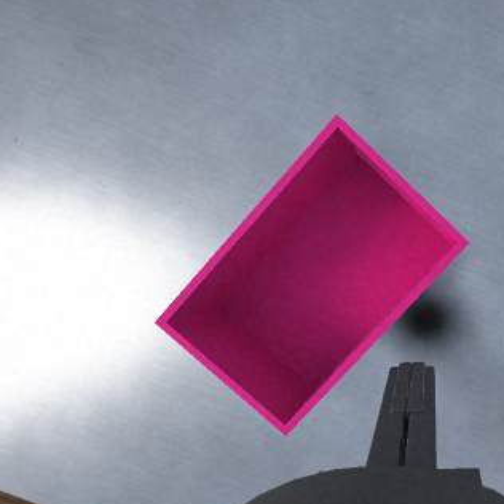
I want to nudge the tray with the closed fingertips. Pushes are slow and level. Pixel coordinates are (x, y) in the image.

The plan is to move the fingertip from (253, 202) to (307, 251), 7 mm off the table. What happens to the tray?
It slides along with almost no turn.
